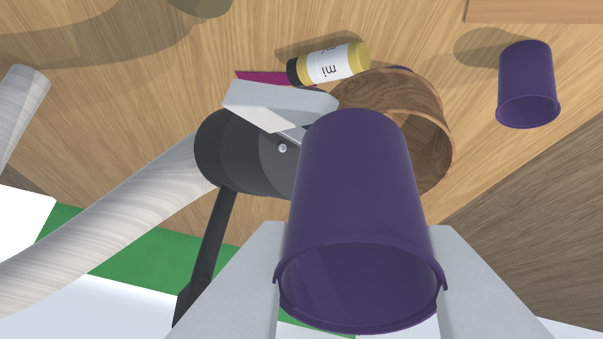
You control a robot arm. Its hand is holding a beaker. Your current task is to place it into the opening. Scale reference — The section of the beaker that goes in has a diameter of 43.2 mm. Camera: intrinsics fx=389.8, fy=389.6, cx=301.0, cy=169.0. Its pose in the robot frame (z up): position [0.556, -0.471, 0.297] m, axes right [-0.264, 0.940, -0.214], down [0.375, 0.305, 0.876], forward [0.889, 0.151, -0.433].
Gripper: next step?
Tilt the beaker's rear end 2.6° to the right and 3.5° away from the viewer, pivoting on its leading end. Shift the beaker 13 mm to the right and 11 mm away from the viewer. Then guide it straight in.
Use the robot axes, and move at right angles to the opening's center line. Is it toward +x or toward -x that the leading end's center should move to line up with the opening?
+x
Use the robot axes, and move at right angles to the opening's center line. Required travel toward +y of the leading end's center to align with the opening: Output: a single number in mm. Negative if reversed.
+17
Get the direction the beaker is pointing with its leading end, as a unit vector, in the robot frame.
[0.40, -0.01, -0.92]
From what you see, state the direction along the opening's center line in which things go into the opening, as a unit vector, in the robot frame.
[0.37, -0.09, -0.92]
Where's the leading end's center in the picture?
(352, 152)
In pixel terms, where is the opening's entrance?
(386, 164)
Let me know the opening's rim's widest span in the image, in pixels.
129 px
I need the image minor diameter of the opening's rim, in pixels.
91 px
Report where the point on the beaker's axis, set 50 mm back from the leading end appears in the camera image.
(356, 252)
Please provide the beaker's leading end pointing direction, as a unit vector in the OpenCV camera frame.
[0.08, -0.66, 0.75]
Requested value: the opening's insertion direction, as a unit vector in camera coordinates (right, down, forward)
[0.02, -0.70, 0.72]
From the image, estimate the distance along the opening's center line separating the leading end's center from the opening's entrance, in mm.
2 mm
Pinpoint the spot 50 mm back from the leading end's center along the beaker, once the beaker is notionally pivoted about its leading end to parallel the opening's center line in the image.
(364, 257)
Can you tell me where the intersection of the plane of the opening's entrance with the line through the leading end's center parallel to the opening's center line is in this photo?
(352, 149)
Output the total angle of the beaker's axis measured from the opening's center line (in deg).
4.4°
